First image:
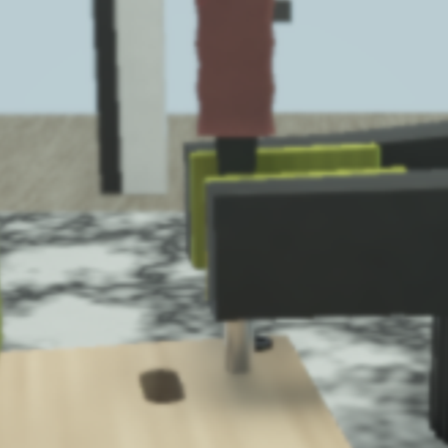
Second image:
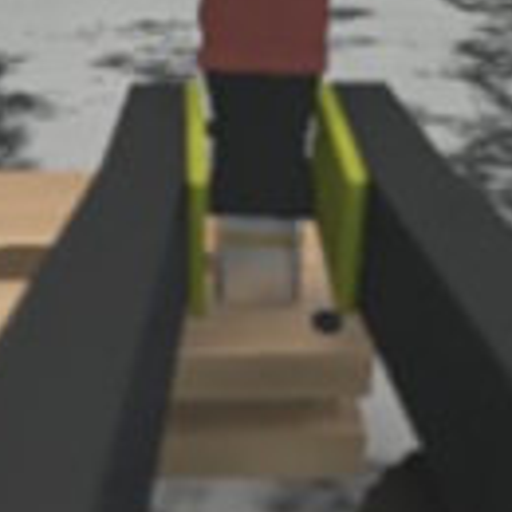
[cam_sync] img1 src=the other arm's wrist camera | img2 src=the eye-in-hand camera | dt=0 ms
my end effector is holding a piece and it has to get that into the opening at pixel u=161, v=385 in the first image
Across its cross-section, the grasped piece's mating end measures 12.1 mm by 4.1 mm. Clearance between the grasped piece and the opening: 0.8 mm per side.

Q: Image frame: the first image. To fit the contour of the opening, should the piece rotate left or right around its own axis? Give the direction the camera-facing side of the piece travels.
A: right
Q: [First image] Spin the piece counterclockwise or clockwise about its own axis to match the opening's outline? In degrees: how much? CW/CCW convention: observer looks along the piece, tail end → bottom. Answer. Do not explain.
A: counterclockwise, 7.9°
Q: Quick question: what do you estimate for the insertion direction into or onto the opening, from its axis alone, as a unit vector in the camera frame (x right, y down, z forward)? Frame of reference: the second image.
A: [0.00, 0.90, 0.43]
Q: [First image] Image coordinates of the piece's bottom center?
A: (239, 359)
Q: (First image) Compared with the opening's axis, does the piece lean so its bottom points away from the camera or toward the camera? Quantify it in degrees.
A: 0.0°
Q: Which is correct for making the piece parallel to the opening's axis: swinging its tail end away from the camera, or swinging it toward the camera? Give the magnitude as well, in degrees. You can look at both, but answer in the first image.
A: 0.0°
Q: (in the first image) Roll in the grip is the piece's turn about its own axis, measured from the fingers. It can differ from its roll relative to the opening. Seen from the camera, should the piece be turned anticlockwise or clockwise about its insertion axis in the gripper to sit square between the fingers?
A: Anticlockwise
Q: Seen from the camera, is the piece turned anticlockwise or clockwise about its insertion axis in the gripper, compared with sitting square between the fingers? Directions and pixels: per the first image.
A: Clockwise
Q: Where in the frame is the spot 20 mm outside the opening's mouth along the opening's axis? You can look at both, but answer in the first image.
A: (157, 249)
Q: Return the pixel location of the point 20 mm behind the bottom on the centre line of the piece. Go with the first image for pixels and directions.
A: (237, 226)
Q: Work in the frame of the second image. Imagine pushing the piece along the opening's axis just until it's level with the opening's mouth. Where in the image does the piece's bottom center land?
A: (255, 306)
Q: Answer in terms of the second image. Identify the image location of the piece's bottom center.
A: (256, 296)
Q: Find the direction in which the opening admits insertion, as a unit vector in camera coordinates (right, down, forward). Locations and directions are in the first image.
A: [0.02, 0.96, 0.29]
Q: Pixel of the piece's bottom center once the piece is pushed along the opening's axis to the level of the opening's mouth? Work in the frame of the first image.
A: (239, 370)
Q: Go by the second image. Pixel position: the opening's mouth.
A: (225, 261)
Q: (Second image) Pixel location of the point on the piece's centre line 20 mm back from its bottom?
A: (260, 163)
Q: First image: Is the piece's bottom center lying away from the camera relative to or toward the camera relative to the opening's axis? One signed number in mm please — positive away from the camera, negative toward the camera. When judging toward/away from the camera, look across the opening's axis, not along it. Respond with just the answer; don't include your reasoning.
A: 5.1
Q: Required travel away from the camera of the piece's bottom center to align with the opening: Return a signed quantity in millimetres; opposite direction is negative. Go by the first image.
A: -5.1
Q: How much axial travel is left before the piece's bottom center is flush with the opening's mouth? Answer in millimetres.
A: 1.6 mm
